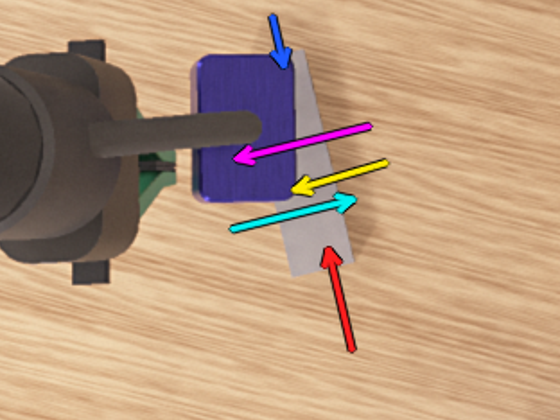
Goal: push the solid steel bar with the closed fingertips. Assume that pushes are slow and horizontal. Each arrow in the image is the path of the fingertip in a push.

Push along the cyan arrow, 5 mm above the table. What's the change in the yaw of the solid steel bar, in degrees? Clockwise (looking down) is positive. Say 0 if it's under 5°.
-44
